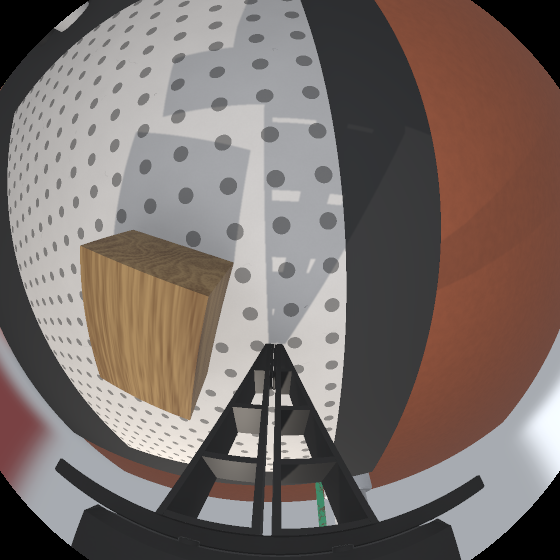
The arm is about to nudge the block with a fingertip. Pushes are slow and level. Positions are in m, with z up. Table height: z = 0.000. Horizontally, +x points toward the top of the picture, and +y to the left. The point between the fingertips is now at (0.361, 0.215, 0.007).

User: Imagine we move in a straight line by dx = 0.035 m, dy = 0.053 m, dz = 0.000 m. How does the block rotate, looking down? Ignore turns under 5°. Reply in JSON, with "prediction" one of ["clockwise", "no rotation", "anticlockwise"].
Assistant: {"prediction": "anticlockwise"}
